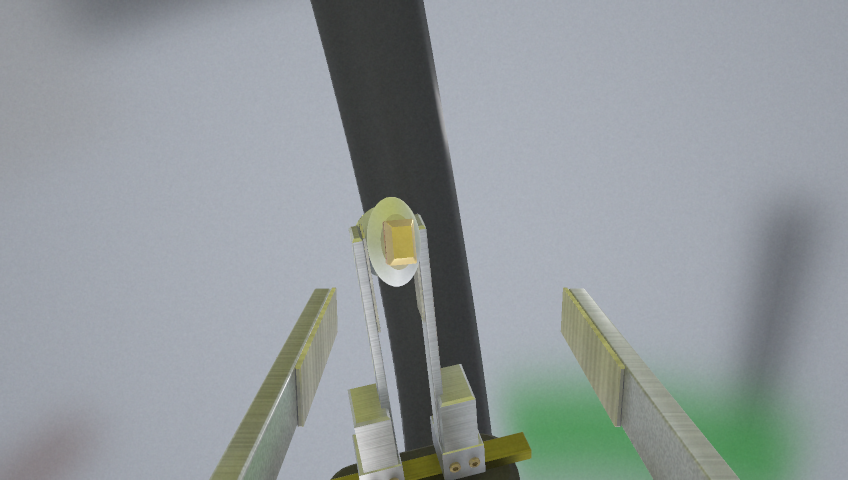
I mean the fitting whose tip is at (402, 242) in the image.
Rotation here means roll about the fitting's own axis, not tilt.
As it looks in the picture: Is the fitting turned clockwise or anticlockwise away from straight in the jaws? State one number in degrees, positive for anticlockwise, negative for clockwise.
-6.0

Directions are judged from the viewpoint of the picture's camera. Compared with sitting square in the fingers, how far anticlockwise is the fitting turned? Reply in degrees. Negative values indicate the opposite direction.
-6.0

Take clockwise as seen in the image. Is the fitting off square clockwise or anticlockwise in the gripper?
Clockwise

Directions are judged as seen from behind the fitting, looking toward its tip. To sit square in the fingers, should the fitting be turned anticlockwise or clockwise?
Clockwise
